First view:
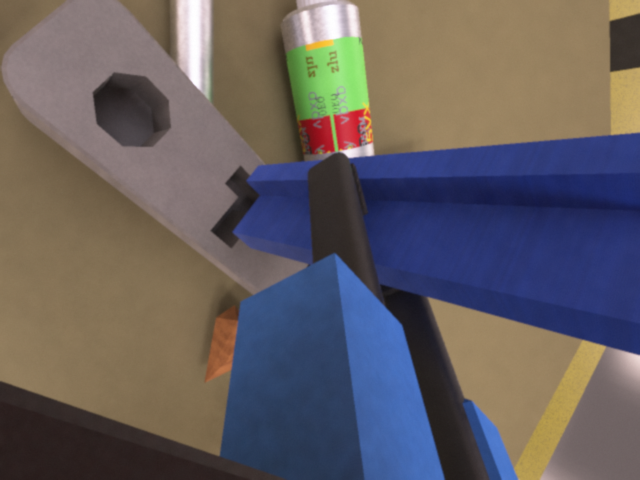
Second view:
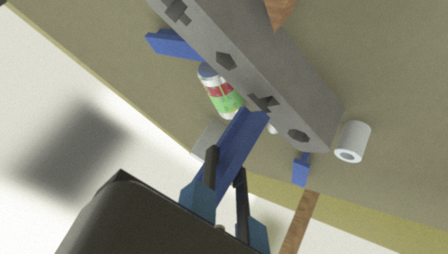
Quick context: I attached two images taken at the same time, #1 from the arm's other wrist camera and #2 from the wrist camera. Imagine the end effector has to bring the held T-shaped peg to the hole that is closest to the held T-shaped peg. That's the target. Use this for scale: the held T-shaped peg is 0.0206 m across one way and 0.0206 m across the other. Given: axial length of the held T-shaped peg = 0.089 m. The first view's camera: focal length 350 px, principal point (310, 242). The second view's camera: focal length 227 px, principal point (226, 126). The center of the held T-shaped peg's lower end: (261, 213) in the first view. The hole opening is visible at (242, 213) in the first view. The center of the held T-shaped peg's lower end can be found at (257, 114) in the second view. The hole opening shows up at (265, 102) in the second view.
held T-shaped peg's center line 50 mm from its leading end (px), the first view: (391, 229)
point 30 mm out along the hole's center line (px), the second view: (246, 135)
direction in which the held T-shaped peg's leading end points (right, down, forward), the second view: [0.53, -0.80, 0.29]
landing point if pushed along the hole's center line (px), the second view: (264, 102)
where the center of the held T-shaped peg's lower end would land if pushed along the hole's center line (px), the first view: (245, 209)
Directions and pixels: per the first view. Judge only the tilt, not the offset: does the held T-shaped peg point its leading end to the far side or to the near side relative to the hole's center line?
near side
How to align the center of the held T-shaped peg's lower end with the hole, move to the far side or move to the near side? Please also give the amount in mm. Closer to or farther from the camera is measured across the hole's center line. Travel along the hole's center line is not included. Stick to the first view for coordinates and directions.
near side, 1 mm
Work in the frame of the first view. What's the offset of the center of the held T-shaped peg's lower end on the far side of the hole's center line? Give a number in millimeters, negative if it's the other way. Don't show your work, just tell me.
1
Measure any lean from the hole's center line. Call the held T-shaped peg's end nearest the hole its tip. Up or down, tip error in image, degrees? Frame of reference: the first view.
Down 4°
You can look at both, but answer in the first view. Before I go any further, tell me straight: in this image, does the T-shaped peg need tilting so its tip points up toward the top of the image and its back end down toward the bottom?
Yes
